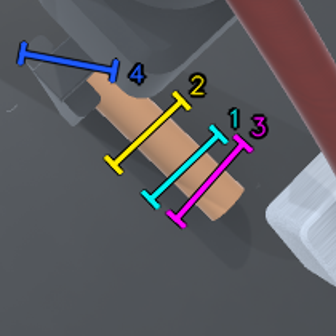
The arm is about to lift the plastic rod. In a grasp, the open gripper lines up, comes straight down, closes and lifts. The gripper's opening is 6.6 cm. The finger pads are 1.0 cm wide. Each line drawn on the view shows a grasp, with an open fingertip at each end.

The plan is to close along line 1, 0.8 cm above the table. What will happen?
It's held firmly, and lifts cleanly.
